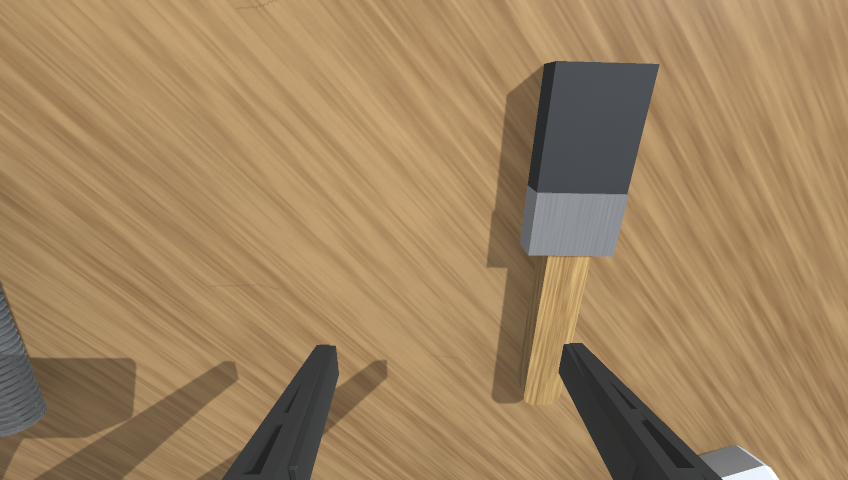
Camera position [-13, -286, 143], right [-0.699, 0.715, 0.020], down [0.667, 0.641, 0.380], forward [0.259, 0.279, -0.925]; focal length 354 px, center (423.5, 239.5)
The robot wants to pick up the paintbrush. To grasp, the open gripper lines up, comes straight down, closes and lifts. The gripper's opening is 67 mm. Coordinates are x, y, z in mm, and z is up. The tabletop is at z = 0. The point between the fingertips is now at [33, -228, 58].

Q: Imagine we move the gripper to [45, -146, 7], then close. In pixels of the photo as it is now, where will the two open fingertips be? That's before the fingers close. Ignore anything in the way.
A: [469, 391] and [600, 390]

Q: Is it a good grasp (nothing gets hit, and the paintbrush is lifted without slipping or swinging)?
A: Yes.

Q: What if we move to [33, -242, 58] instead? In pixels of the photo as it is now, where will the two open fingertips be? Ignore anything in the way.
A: [299, 333] and [531, 331]

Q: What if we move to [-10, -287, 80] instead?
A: [195, 103] and [597, 106]
